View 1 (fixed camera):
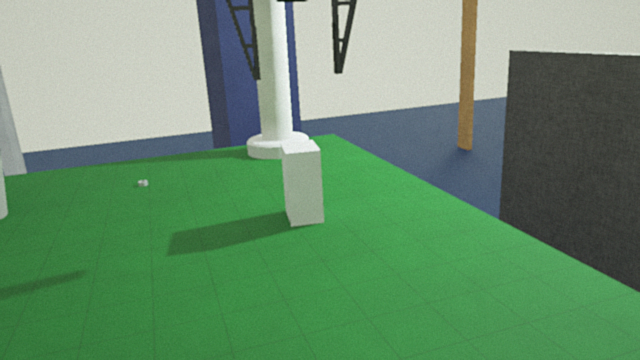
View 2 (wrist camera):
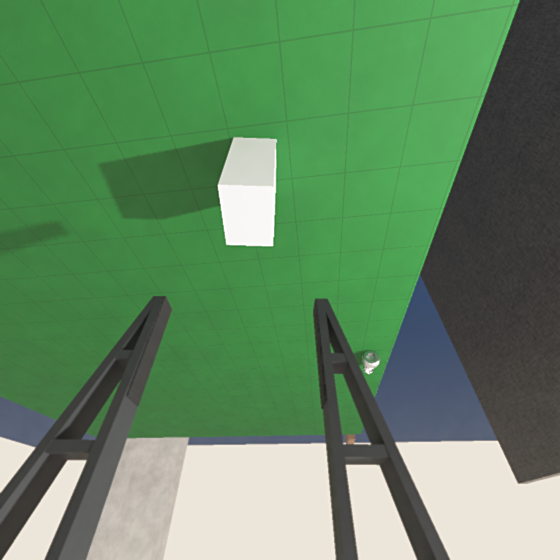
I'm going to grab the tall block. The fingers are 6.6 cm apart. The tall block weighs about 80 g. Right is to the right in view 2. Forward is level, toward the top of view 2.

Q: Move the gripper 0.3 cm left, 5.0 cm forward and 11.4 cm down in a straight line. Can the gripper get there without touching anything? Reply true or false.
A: true
